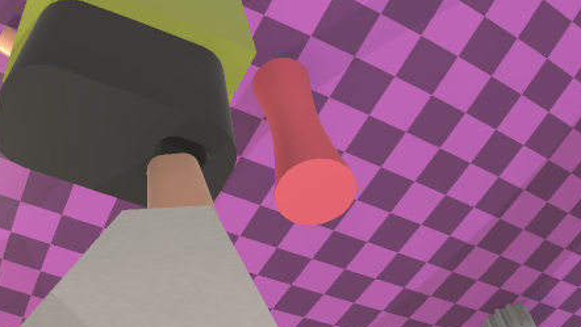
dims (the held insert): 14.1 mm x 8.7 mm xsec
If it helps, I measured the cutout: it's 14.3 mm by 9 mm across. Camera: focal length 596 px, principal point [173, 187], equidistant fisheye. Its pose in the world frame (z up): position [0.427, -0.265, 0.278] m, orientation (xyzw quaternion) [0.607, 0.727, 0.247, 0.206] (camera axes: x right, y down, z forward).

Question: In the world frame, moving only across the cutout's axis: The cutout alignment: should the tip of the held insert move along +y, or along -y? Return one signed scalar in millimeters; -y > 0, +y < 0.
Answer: -2.0

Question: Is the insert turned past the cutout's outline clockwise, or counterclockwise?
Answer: counterclockwise

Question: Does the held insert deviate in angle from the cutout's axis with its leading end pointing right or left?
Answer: Left

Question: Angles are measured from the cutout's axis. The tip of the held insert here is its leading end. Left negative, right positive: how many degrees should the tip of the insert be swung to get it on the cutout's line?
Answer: 3°

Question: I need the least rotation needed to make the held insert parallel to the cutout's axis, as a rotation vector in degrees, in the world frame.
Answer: [-1, 22, 0]

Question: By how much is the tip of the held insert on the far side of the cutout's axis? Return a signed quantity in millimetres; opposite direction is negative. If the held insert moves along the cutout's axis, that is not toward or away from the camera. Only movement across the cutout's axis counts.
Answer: 2.6

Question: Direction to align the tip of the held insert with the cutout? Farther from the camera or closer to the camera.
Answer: Closer

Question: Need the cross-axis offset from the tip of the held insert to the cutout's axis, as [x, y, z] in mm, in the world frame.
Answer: [-3.1, 2.0, 0.0]

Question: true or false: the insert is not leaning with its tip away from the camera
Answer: false

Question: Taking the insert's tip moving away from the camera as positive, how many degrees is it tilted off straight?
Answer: 22°

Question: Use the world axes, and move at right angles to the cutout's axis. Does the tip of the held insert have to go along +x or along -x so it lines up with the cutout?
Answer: -x

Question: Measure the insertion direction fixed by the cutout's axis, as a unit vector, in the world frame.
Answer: [0.00, 0.00, -1.00]

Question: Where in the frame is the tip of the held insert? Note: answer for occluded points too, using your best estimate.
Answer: [173, 169]

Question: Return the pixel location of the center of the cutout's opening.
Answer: [182, 154]

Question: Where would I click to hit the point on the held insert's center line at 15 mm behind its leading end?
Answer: [176, 184]

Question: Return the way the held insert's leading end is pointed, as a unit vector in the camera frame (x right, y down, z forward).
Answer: [-0.05, -0.27, 0.96]

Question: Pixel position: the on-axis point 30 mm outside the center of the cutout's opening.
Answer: [184, 228]

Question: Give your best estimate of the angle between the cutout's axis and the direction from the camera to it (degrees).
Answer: 34

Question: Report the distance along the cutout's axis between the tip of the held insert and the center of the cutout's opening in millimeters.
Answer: 3.5 mm

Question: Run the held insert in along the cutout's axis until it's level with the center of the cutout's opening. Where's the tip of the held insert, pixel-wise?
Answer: [173, 162]
